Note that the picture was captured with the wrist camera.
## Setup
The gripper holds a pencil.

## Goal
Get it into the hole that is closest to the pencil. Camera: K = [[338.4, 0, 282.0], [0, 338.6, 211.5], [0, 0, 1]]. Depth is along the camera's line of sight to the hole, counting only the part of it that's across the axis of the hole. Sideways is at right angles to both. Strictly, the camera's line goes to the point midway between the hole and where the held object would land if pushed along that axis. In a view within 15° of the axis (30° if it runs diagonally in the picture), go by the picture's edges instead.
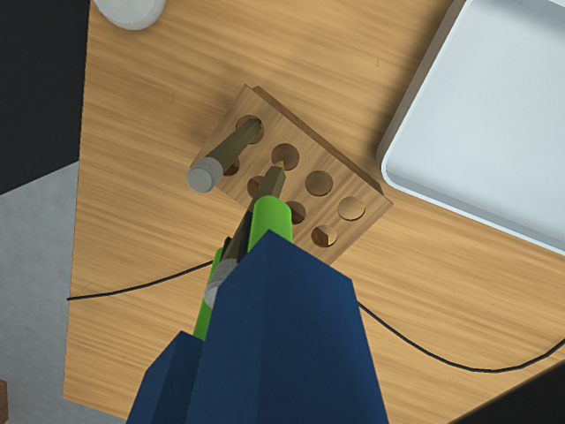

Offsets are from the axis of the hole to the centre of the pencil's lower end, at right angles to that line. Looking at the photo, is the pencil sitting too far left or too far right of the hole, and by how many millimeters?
Too far left, 1 mm
